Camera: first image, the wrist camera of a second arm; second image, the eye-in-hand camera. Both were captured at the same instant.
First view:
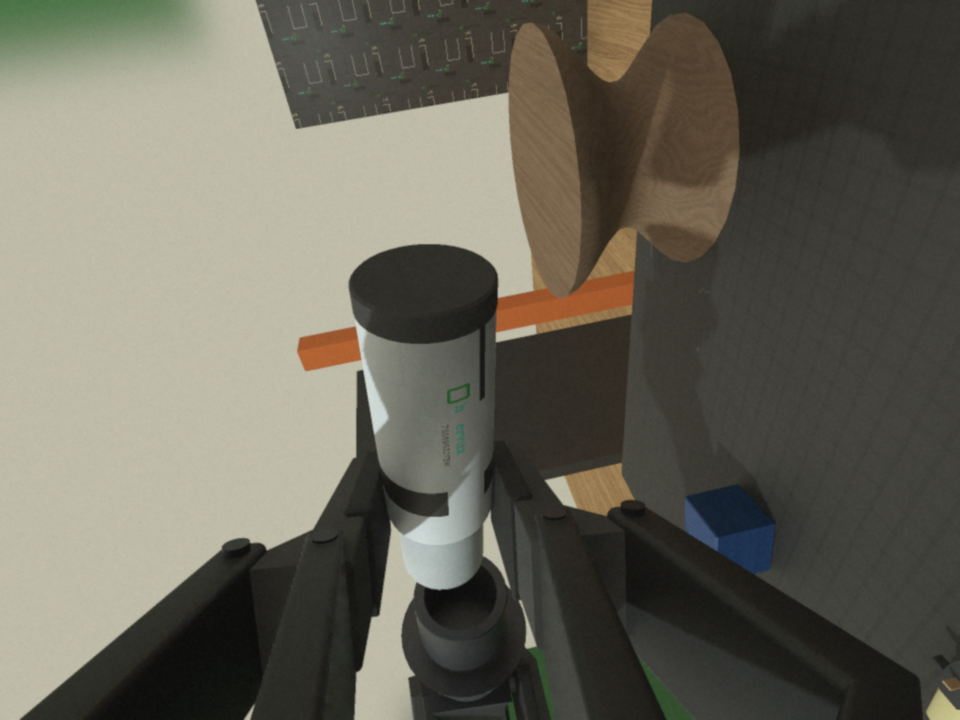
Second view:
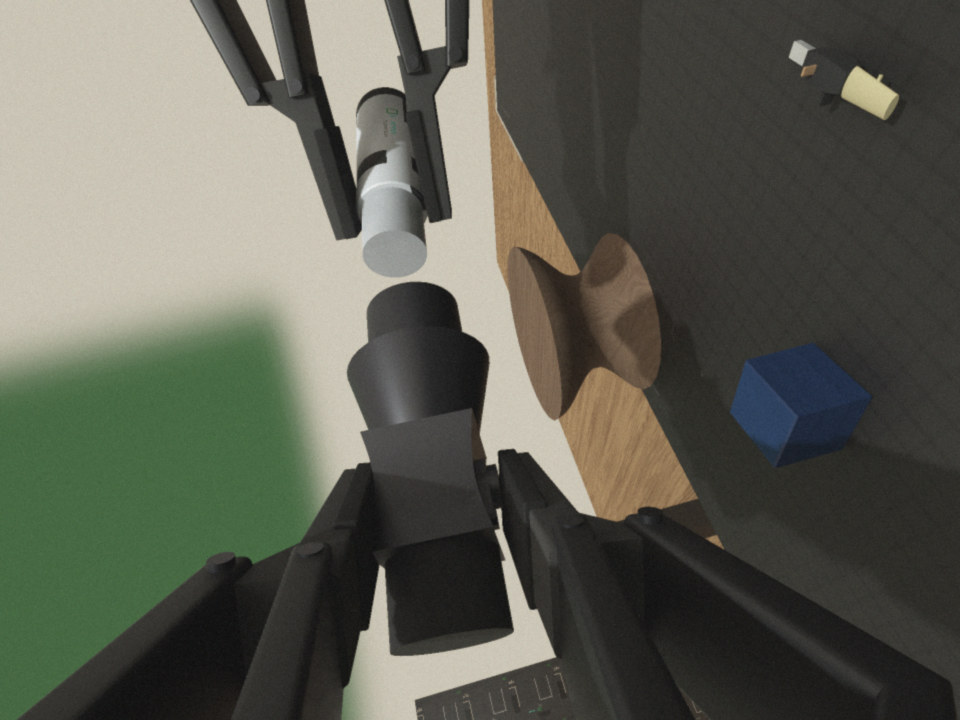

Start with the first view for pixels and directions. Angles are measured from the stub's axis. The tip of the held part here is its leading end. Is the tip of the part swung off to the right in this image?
No.

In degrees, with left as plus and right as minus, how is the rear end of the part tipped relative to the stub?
-1.9°

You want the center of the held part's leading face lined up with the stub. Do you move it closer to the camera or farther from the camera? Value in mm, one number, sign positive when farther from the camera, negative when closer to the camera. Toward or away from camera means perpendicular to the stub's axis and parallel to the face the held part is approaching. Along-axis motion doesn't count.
-1.8

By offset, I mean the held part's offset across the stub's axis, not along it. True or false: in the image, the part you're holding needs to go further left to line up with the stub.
True

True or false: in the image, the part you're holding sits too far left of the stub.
False

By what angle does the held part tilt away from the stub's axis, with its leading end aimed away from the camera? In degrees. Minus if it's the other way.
-0.6
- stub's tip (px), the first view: (443, 551)
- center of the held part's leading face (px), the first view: (460, 593)
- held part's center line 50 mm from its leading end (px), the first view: (466, 657)
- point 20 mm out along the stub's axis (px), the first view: (445, 586)
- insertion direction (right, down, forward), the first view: [0.00, -0.79, -0.61]
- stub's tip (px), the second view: (395, 255)
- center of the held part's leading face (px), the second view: (412, 312)
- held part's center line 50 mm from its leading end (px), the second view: (428, 441)
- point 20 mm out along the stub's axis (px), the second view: (397, 294)
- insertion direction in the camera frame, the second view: [-0.13, -0.81, 0.56]
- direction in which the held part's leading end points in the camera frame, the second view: [-0.16, -0.81, 0.56]
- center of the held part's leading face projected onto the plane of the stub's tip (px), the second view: (408, 255)
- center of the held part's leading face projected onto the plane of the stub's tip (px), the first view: (458, 544)

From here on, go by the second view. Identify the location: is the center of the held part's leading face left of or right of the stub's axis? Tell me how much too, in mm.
right, 5.0 mm

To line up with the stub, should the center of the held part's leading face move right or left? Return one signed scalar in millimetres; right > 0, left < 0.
-5.0
